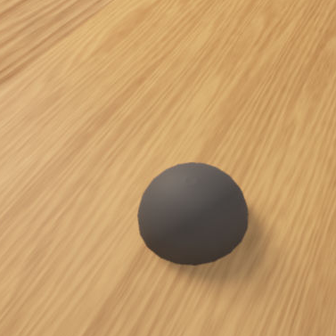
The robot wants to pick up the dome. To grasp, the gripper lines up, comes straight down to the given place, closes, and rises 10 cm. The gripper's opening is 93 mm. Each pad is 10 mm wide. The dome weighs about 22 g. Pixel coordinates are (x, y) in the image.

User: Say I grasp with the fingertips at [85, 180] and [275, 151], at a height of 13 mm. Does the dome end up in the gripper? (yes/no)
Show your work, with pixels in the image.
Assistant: Way in: clear.
The fingers overlap it by 6 mm from their tips.
They meet a corner or a slope.
That's too steep for friction to hold.
Answer: no
